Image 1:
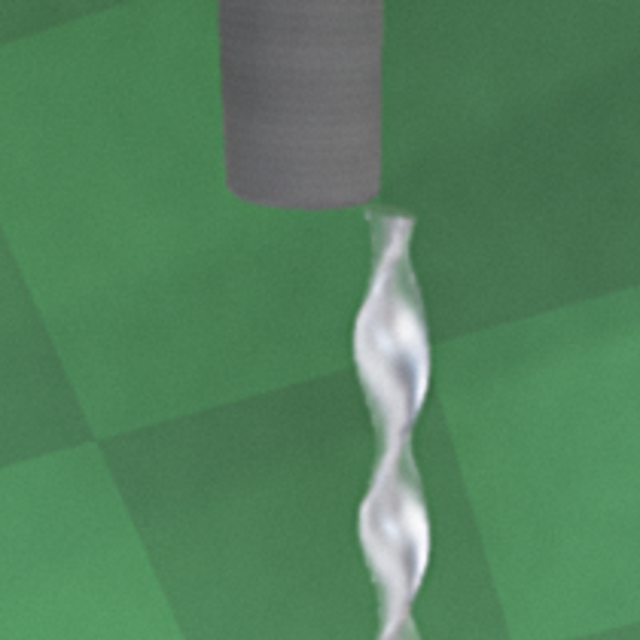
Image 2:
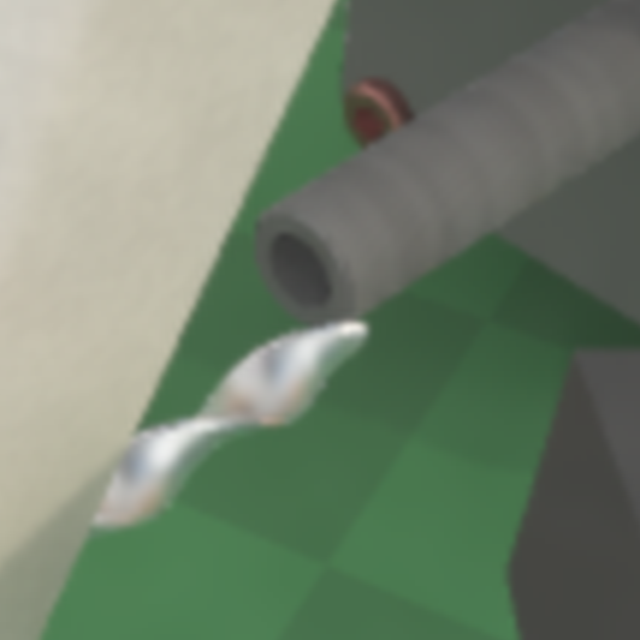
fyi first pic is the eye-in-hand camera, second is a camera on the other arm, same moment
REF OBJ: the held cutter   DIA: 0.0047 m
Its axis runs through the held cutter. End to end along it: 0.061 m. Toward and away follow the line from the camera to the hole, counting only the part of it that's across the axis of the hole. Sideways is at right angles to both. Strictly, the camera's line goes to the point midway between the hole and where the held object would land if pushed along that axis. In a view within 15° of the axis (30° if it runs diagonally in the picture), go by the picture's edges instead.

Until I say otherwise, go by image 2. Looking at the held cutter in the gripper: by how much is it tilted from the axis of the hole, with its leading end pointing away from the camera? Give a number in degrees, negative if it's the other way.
1
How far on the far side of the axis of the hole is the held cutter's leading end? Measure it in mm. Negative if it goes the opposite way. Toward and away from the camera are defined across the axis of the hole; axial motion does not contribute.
-1.5
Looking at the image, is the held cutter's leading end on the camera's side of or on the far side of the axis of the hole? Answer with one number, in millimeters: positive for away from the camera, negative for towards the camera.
-1.5
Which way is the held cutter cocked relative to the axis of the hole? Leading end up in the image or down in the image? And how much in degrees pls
up, 1°
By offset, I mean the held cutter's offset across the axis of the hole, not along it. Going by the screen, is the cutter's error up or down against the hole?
The error is down on the screen.
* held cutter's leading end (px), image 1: (390, 211)
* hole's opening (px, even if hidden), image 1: (303, 194)
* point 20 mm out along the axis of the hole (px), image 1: (309, 525)
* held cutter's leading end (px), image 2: (344, 338)
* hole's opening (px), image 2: (299, 271)
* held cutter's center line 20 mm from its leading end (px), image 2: (107, 501)
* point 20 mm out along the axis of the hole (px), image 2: (56, 424)
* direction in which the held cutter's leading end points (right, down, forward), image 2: [0.78, -0.45, 0.44]
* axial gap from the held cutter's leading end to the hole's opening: 1.0 mm
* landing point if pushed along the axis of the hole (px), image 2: (355, 331)
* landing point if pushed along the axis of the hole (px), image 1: (390, 193)
